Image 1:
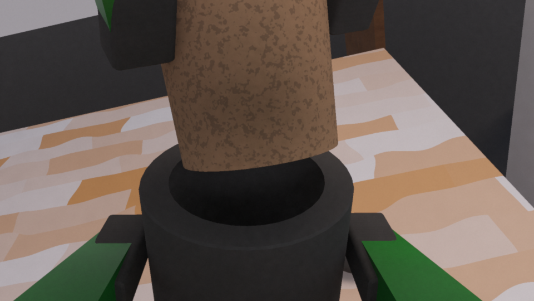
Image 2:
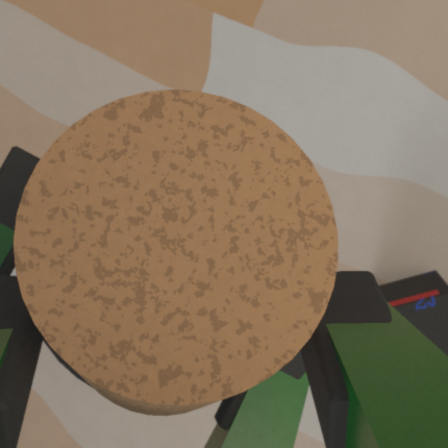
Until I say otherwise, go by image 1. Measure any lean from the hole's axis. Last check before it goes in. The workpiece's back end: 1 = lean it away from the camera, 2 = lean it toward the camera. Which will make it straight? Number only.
2

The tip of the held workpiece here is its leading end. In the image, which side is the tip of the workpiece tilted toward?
Right

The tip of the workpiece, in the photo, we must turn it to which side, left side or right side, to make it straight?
left

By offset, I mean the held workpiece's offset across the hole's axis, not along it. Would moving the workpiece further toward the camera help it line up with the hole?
No

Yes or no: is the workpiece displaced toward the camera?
Yes

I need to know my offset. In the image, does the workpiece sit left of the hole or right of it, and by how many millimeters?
Right of it, 2.6 mm

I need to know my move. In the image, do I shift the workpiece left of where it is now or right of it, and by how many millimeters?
Left of it, 2.6 mm

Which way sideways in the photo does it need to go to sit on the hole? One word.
left
